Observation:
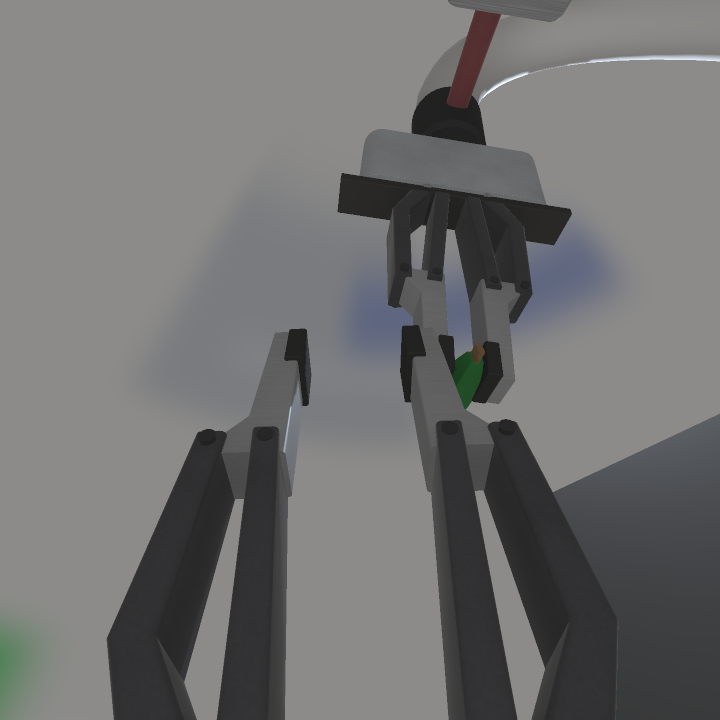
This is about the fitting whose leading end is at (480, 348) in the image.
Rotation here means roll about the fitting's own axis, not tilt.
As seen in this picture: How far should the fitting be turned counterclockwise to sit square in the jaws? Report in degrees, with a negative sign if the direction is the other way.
-15
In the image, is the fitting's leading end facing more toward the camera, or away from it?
Toward
